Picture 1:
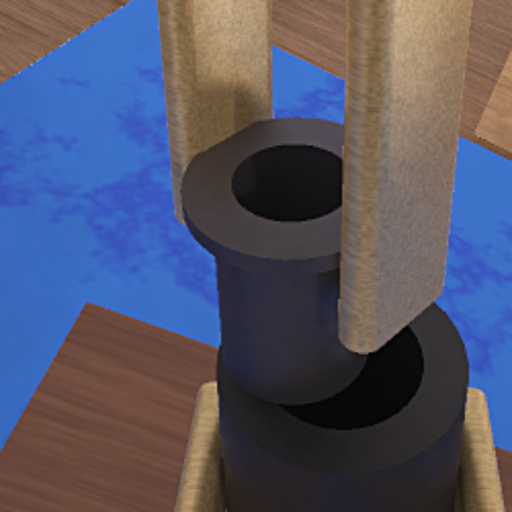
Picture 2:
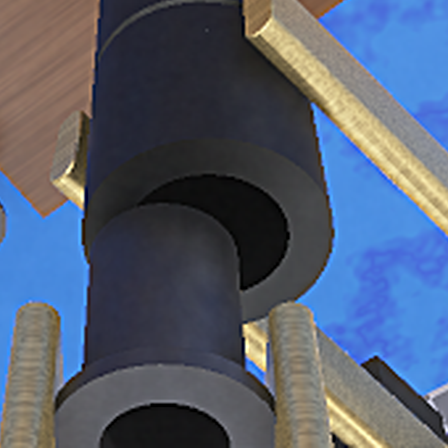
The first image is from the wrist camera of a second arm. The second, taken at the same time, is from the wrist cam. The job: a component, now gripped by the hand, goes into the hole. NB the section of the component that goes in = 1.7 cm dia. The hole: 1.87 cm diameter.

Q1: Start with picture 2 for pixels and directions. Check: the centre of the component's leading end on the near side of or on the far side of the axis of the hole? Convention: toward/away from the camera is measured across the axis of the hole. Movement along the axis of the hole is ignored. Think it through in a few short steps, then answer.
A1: Picture 2: leading end at [163, 260], hole at [207, 237]
Picture 1: leading end at [295, 342], hole at [342, 358]
Let g be the gap along the axis, d the offset away from picture 2's camera, and s the offset to the right in picture 2
s ≈ -5.1 mm
In picture 2 it looks 2.2 mm out along the axis: 0.71 g + 0.71 d + 0.02 s = 2.2
In picture 1 it looks 1.7 mm out along the axis: 0.65 g - 0.57 d - 0.49 s = 1.7
Solving: g = 0.9 mm, d = 2.4 mm
So: far side
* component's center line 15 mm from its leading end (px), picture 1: [293, 244]
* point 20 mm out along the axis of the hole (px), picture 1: [344, 224]
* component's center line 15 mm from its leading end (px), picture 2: [164, 371]
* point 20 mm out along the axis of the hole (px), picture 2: [215, 389]
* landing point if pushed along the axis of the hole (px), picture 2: [163, 254]
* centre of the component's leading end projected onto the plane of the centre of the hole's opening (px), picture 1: [295, 347]
